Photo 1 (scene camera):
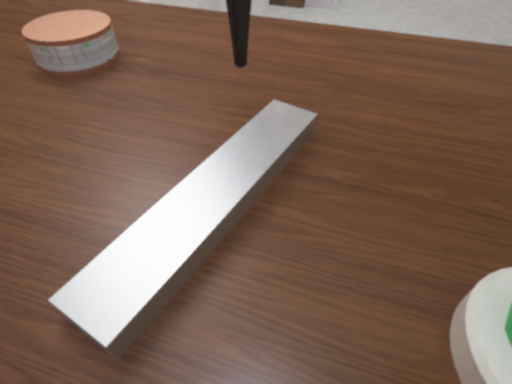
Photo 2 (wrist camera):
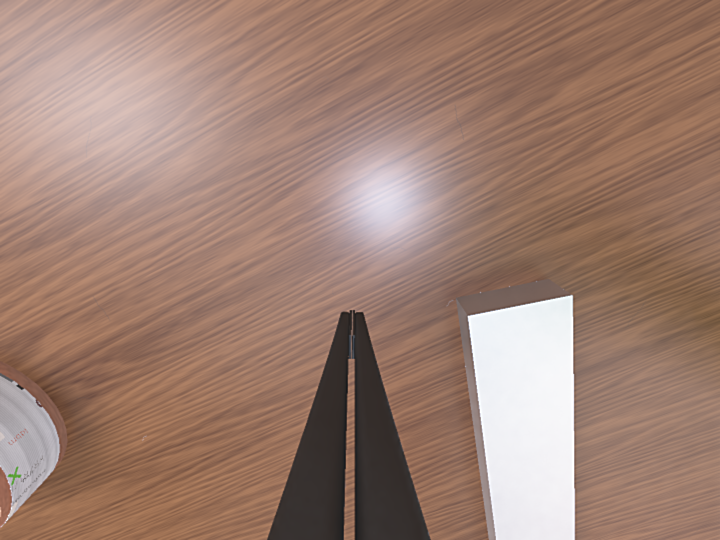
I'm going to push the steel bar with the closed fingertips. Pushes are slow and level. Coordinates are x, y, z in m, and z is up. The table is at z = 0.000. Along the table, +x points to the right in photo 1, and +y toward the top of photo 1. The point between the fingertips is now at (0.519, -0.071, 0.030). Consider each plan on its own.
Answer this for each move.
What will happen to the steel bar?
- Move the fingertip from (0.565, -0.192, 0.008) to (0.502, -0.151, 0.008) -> It slides, and turns counterclockwise by about 30° (seen from above).
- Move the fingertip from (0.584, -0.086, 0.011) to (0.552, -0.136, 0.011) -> It slides along with almost no turn.
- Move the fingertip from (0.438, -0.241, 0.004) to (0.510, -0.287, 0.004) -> It slides, and turns counterclockwise by about 30° (seen from above).
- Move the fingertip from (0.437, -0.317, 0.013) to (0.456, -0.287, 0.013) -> It slides along with almost no turn.
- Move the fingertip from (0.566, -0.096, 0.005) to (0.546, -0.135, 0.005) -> It slides along with almost no turn.
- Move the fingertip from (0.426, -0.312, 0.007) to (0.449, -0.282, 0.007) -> It slides along with almost no turn.
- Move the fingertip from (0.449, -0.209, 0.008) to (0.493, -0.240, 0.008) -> It slides, and turns counterclockwise by about 15° (seen from above).
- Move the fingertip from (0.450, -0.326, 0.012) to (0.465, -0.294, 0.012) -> It slides along with almost no turn.
